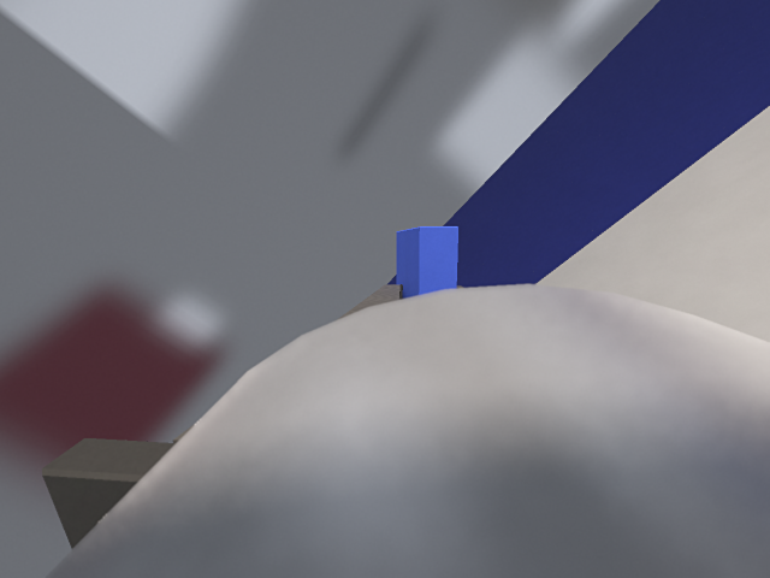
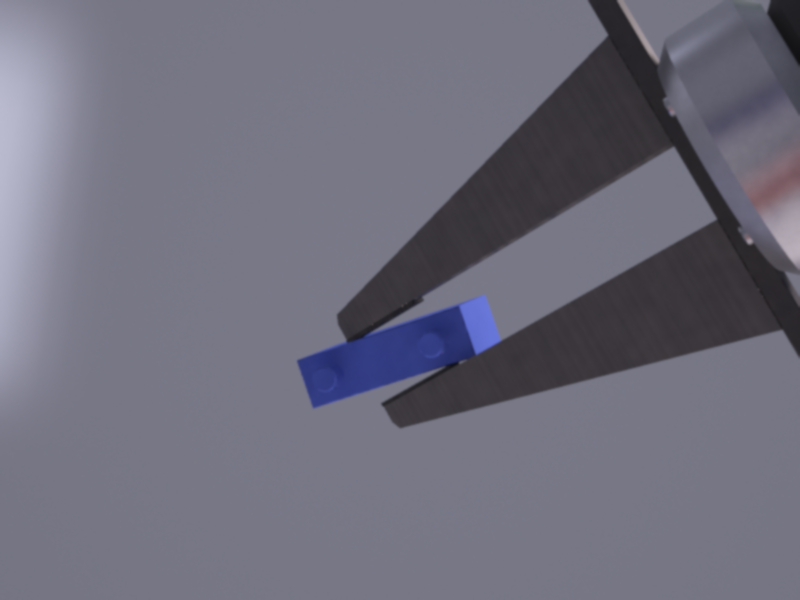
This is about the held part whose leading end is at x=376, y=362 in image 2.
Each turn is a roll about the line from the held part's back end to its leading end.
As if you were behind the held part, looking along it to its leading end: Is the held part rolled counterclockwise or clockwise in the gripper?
counterclockwise
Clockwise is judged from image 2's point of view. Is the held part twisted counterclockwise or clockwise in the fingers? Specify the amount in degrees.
clockwise, 11 degrees
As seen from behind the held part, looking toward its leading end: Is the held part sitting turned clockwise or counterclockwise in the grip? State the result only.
counterclockwise
